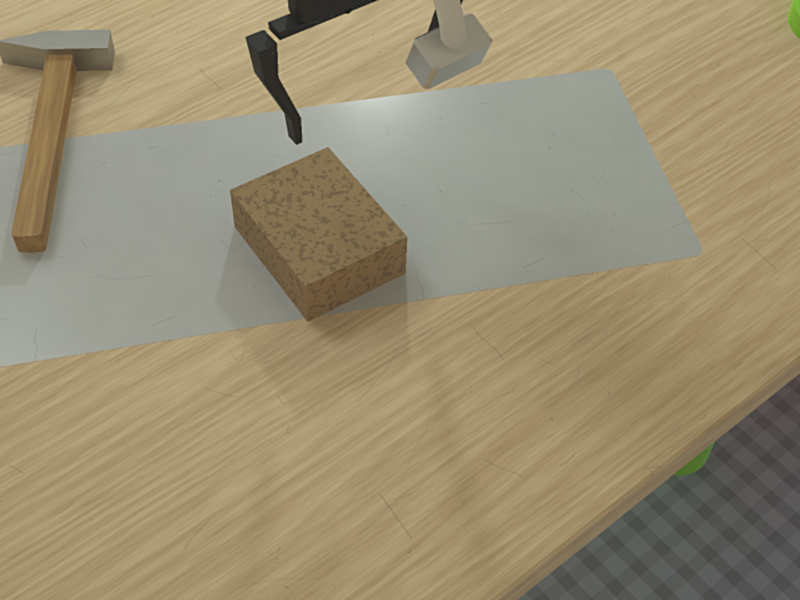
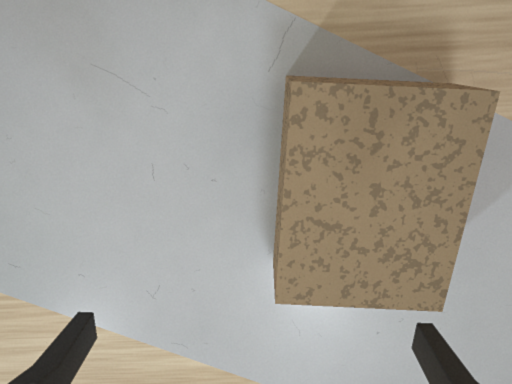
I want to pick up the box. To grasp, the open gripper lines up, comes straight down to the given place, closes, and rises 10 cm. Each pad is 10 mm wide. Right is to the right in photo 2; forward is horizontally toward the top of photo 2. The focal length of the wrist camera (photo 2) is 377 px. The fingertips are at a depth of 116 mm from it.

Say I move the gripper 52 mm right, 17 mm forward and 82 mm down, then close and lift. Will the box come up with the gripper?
Yes
